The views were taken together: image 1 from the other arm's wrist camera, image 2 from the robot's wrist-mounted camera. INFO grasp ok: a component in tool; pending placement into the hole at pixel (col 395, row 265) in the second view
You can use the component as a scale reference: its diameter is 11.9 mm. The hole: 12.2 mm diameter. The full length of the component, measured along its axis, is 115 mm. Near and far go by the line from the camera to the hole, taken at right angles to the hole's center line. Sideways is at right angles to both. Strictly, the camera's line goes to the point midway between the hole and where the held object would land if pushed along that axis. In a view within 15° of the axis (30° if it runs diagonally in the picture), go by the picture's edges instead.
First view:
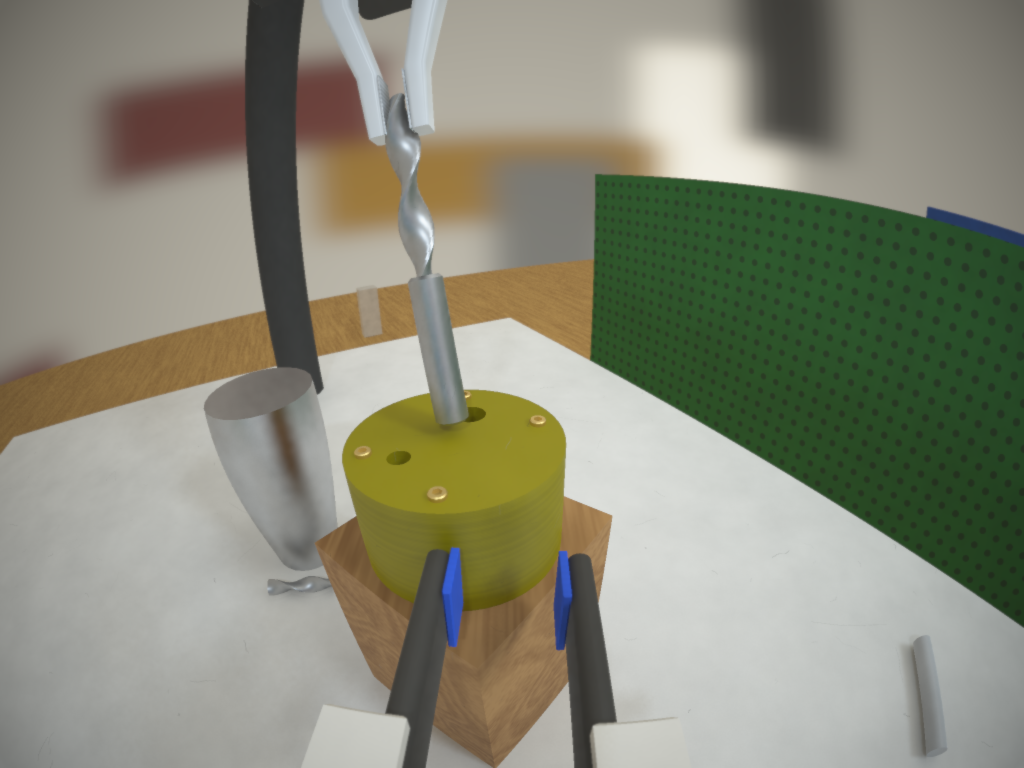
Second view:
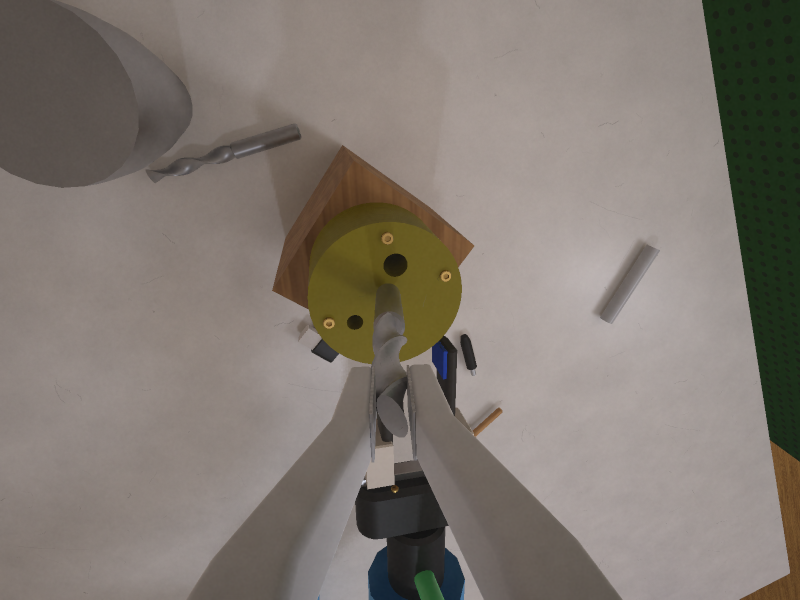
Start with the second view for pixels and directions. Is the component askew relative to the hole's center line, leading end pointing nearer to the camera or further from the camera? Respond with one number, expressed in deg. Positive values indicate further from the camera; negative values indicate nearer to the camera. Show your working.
Leading end at [388, 294]
50 mm back along its center line: [389, 326]
If it were straight, that would be at [408, 346]
The difference has a component of 24.1 px nearer to the camera
At about 2.25 px/mm, that's 24.1 / 2.25 = 10.7 mm
Its tail end leans asin(10.7 / 50) = 12° that way, so its leading end points further from the camera
=> 12
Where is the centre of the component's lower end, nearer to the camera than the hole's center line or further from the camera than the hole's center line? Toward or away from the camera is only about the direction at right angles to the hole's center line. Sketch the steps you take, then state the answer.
The second view: leading end at [388, 294], hole at [395, 265]
The first view: leading end at [452, 421], hole at [470, 414]
Let g be the gap along the axis, d the offset away from the second view's camera, and s the offset to the right in the second view
s ≈ -9.1 mm
In the second view it looks 11.2 mm out along the axis: 0.37 g + 0.93 d + 0.06 s = 11.2
In the first view it looks -2.0 mm out along the axis: 0.87 g - 0.47 d + 0.11 s = -2.0
Solving: g = 4.7 mm, d = 10.8 mm
=> Further
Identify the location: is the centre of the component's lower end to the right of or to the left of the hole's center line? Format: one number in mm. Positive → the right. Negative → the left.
-9.1
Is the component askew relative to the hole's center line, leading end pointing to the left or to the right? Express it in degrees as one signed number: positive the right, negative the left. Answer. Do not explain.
4
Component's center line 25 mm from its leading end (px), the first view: [438, 352]
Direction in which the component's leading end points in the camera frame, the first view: [0.16, 0.95, 0.26]
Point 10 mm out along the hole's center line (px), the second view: [399, 272]
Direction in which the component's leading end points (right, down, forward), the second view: [-0.04, -0.25, 0.97]
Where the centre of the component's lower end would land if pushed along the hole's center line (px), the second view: [386, 290]
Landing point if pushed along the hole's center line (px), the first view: [453, 432]
